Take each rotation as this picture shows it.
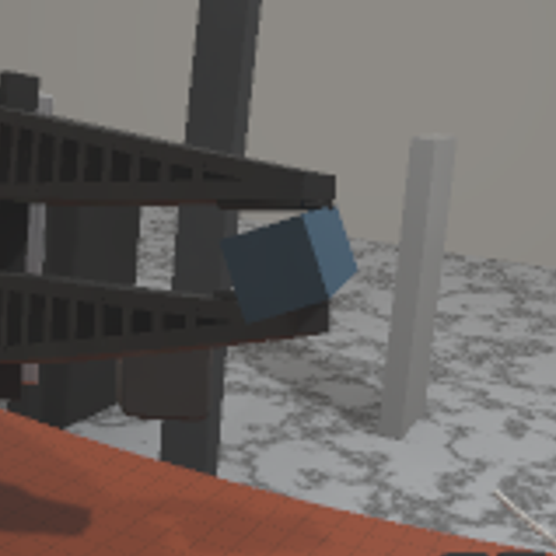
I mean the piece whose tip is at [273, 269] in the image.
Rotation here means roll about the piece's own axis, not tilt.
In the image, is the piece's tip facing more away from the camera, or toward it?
Toward
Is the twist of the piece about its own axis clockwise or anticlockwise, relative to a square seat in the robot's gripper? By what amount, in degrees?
Anticlockwise, 19.7 degrees
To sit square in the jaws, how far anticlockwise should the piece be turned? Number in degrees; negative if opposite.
-19.7
